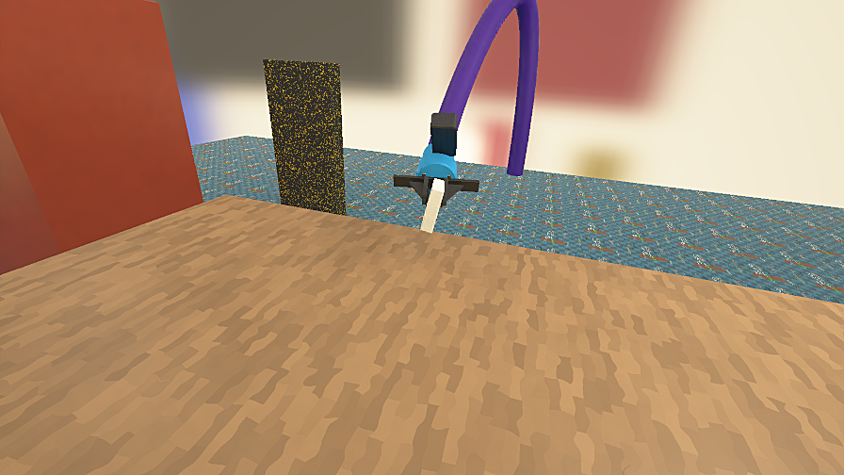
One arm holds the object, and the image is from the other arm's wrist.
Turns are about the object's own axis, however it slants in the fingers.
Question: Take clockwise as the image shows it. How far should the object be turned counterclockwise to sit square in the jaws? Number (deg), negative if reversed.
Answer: 12
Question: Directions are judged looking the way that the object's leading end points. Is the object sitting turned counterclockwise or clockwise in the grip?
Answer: Counterclockwise
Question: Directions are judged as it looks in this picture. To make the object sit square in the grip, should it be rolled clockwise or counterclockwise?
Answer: Counterclockwise
